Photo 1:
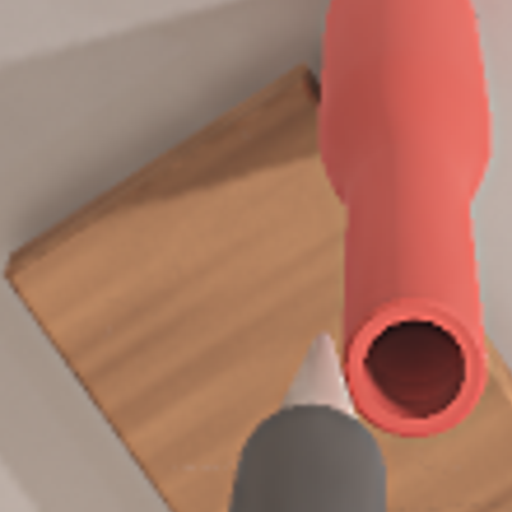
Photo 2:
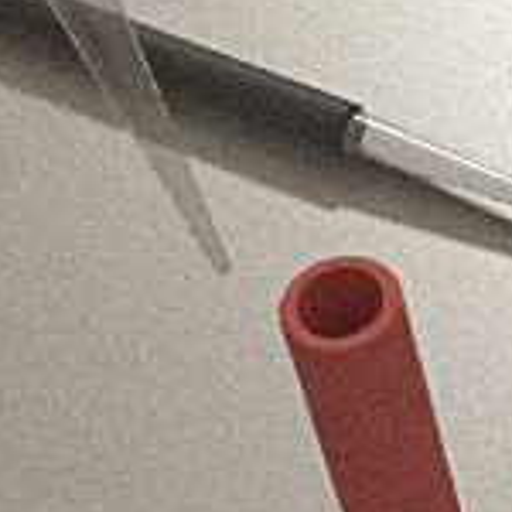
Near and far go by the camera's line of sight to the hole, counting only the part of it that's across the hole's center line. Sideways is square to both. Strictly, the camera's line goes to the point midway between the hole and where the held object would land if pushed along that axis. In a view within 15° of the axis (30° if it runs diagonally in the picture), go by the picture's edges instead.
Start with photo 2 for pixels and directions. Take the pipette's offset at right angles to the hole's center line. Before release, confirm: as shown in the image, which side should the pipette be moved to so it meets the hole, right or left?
Right

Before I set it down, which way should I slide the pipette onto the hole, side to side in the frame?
Right

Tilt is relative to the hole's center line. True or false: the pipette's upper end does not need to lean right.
false

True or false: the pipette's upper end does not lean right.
true

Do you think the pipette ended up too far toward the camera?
Yes

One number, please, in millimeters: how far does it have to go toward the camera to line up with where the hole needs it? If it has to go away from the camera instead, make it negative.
-1.6 mm

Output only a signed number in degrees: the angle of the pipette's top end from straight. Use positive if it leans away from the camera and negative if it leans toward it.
5
